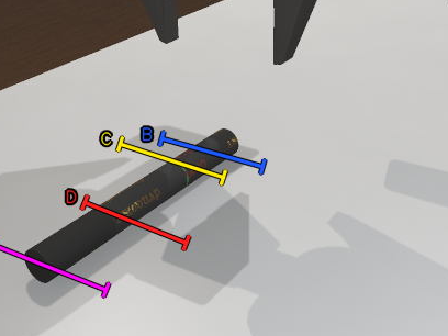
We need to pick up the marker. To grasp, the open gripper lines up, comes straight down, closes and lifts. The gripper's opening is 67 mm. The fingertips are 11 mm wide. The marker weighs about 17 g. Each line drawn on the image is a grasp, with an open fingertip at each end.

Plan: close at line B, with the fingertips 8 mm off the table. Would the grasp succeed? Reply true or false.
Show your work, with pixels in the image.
Open fingertips: (161, 138) and (262, 166)
Way in: clear.
The fingers overlap it by 8 mm from their tips.
Width at the pads: 15 mm
Once gripped, the pads press on it about 5° from head-on.
Weight: about 17 g
Center of mass: (145, 195), 55 mm horizontally from the middle of where it's gripped
The pads can hold that.
Answer: true
